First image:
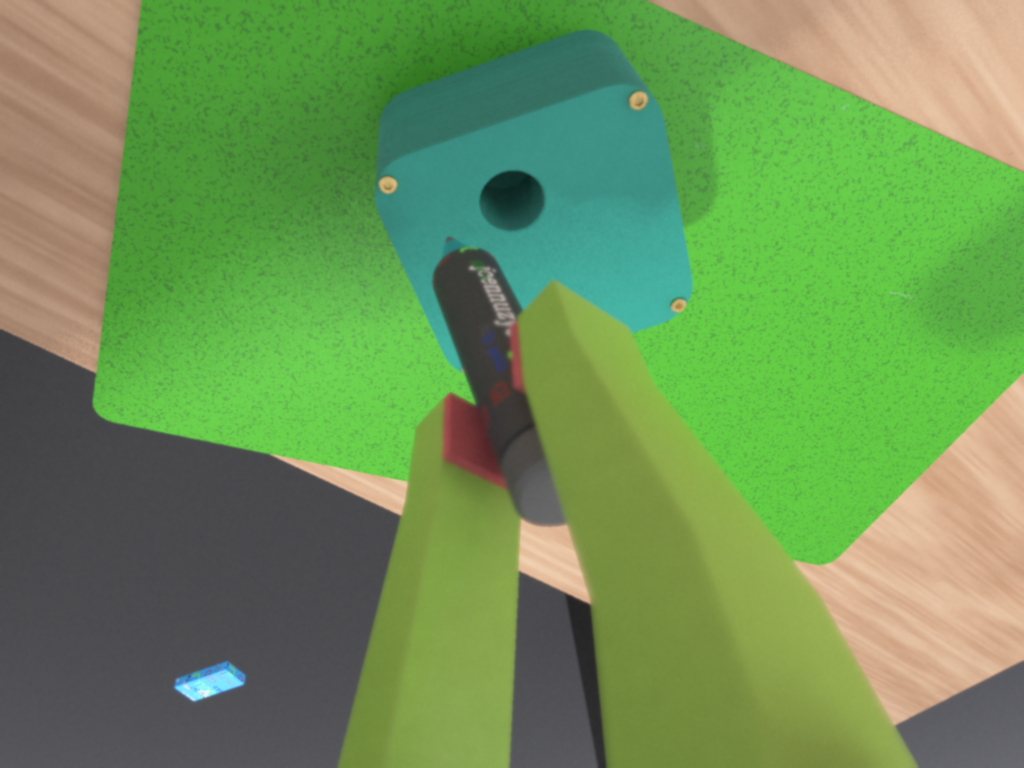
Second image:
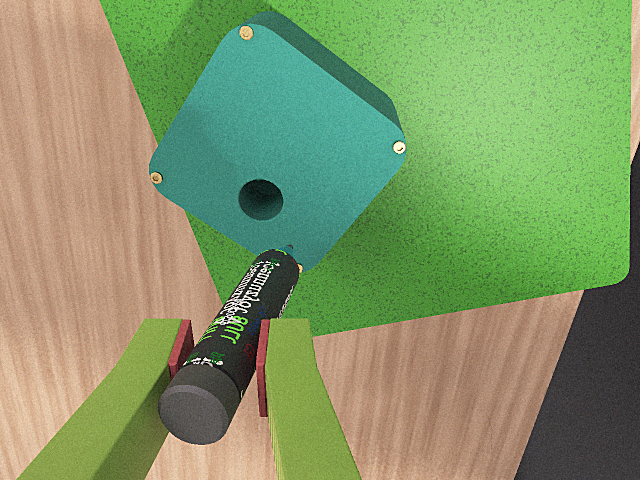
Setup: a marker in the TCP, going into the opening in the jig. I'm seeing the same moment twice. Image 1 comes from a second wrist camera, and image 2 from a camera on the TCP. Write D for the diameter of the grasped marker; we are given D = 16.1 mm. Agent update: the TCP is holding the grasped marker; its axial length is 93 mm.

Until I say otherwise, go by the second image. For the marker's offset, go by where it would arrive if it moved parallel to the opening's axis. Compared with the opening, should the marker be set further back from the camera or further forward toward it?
Further forward
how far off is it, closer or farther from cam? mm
farther, 8.5 mm
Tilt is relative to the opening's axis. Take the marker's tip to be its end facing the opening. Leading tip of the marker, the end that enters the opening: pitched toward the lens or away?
Away
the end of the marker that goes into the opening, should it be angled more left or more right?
left
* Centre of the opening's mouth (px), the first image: (512, 202)
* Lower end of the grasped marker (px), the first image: (449, 239)
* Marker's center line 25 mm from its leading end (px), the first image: (470, 287)
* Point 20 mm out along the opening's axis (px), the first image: (520, 239)
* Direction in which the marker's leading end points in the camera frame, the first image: [-0.26, -0.57, 0.78]
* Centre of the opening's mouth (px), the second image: (260, 200)
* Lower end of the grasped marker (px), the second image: (290, 246)
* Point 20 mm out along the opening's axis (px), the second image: (252, 224)
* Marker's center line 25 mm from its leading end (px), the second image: (273, 276)
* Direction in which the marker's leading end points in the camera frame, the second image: [0.19, -0.38, 0.91]
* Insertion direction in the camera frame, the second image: [0.05, -0.47, 0.88]
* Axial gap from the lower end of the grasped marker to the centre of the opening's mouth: 13.3 mm
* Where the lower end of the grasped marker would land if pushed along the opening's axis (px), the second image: (293, 229)
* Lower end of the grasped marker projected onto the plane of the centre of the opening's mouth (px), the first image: (446, 214)
